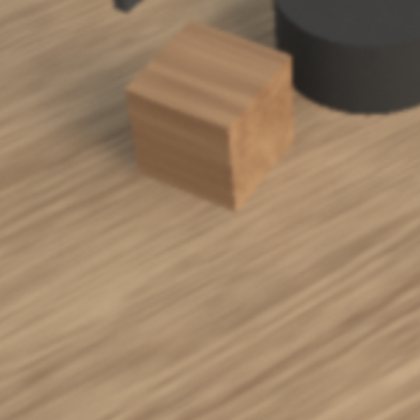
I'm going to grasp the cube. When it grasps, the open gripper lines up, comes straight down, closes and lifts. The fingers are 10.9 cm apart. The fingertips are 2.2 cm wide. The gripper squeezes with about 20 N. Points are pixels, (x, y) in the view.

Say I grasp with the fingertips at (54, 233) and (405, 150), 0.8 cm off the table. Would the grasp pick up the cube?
No.
